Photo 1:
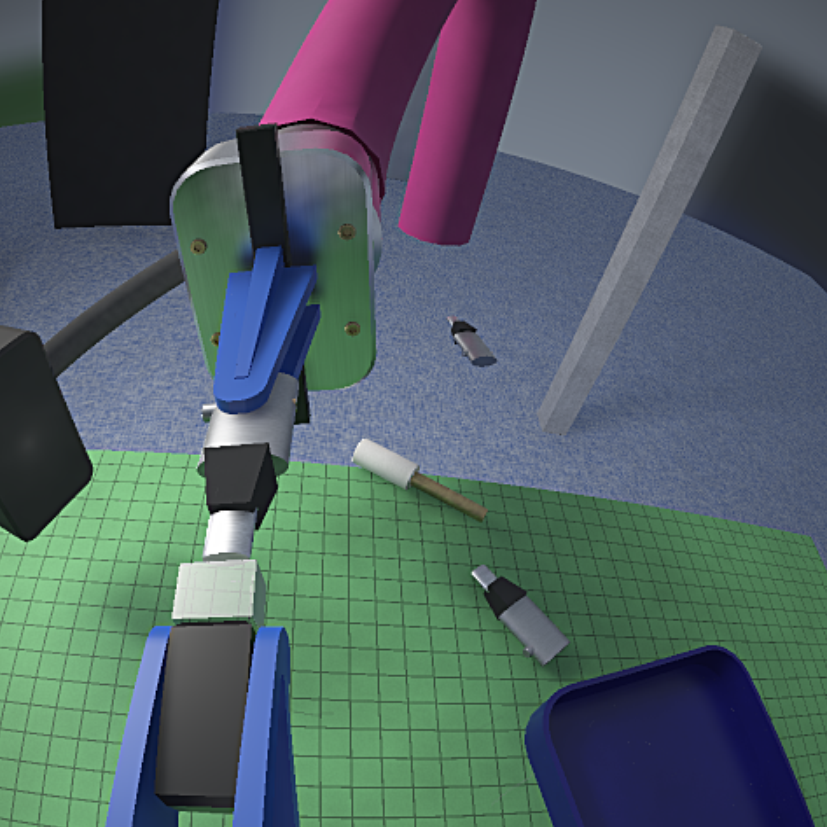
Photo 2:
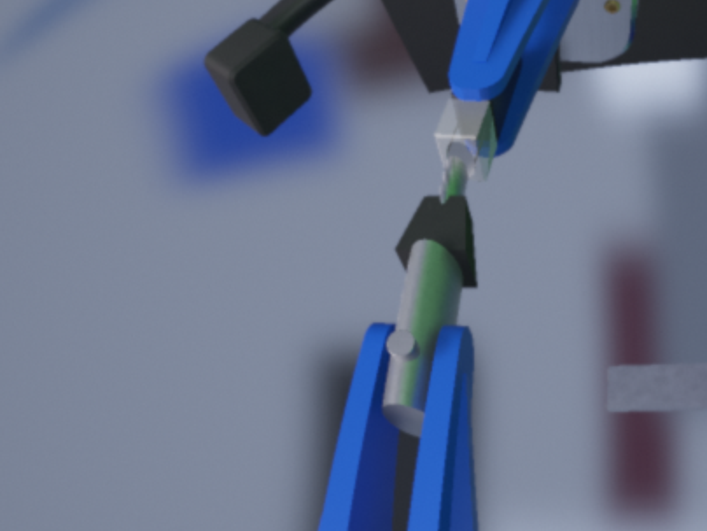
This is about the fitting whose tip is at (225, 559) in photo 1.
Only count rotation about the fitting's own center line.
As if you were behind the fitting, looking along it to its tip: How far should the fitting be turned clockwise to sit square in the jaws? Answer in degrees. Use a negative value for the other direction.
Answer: 0
